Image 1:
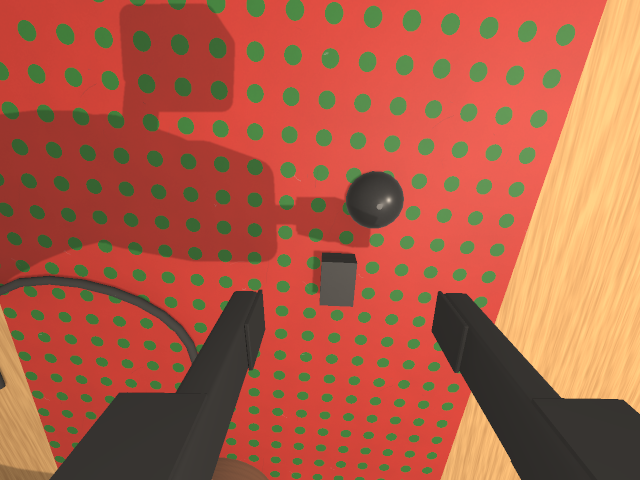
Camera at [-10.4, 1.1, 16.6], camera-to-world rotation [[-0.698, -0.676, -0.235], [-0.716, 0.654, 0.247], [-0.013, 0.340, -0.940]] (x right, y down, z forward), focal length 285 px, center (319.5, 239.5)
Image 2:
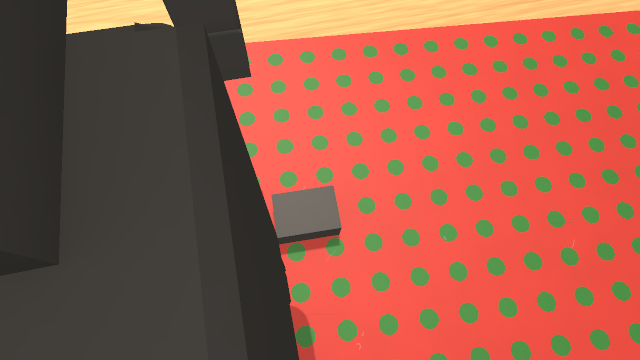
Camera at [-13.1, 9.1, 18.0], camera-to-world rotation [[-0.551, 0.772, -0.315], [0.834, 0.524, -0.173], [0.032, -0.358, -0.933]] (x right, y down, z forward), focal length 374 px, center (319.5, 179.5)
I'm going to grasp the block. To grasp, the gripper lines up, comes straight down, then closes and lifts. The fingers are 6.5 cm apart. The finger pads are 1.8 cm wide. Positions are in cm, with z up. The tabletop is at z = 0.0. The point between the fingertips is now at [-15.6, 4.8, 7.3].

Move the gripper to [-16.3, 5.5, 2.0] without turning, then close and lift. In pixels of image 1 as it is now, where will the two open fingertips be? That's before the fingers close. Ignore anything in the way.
[283, 270] and [397, 271]

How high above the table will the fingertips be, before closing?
2.0 cm

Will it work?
No

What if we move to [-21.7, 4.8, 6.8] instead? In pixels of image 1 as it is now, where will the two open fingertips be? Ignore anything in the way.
[367, 387] and [512, 389]

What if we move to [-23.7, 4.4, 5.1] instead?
[393, 377] and [519, 378]

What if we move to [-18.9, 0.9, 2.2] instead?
[376, 252] and [496, 253]

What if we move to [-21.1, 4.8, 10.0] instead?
[368, 456] and [562, 459]

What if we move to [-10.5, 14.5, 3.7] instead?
[87, 320] and [206, 321]
